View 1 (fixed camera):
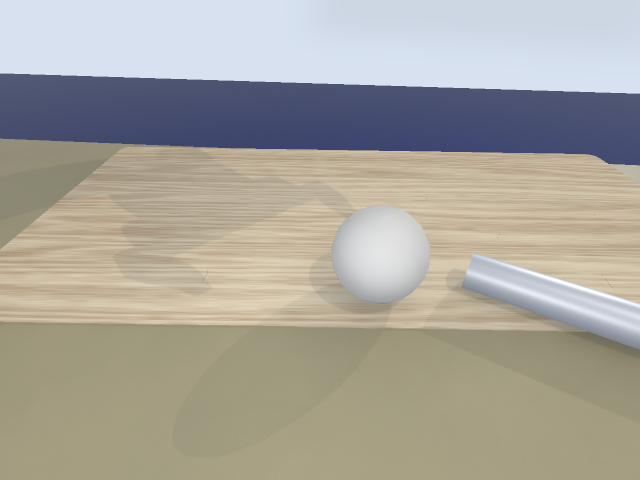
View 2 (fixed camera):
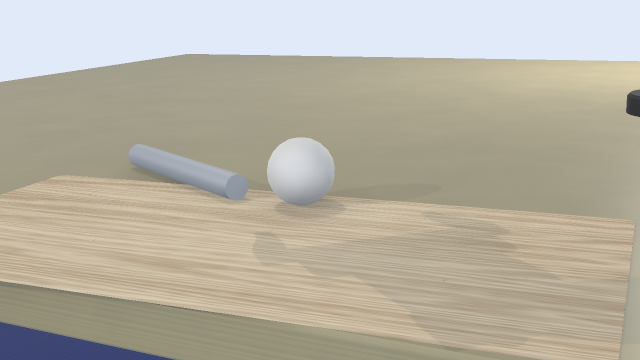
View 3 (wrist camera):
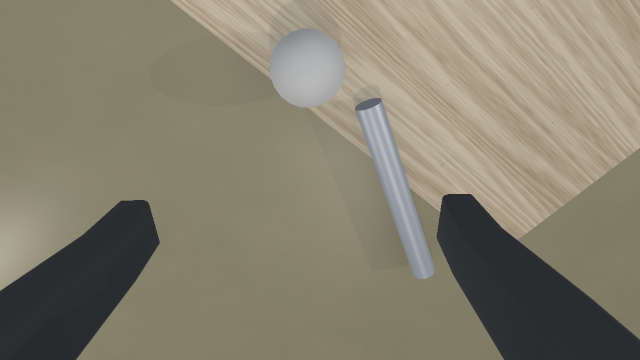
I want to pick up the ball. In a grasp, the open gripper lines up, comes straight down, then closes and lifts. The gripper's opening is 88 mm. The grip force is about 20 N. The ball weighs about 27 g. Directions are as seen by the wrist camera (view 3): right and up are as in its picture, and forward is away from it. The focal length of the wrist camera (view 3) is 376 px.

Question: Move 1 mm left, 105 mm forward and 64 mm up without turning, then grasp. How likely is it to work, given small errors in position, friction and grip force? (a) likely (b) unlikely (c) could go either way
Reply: a

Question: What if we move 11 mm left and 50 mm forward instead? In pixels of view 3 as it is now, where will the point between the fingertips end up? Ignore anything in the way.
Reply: [278, 208]

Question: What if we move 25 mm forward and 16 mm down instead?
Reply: [300, 255]

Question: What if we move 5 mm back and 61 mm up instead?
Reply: [294, 14]

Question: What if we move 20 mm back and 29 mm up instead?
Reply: [291, 115]

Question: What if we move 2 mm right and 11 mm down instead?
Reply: [302, 255]
